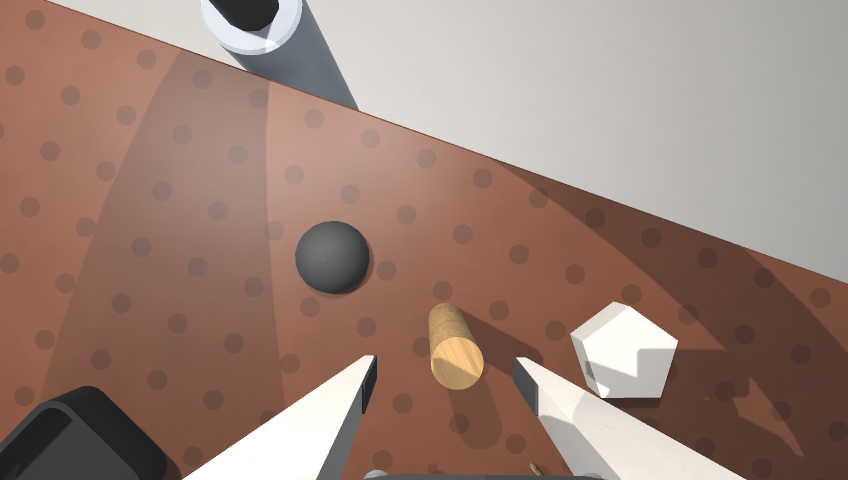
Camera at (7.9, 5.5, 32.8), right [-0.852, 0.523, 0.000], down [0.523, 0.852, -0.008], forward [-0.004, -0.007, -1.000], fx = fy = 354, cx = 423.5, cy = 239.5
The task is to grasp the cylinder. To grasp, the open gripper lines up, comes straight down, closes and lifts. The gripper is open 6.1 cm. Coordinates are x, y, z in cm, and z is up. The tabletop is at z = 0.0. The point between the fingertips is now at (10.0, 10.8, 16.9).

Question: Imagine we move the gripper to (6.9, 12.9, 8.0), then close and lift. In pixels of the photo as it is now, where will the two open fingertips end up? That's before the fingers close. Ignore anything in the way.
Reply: (447, 325) and (534, 326)

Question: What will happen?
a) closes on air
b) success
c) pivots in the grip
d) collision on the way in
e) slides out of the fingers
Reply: d

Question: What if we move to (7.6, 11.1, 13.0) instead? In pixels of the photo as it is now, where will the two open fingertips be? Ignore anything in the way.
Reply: (426, 324) and (535, 325)

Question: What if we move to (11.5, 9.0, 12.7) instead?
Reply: (348, 327) and (456, 328)

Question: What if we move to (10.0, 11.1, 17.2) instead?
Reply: (379, 375) and (517, 376)

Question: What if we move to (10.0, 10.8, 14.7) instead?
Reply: (382, 351) and (501, 353)
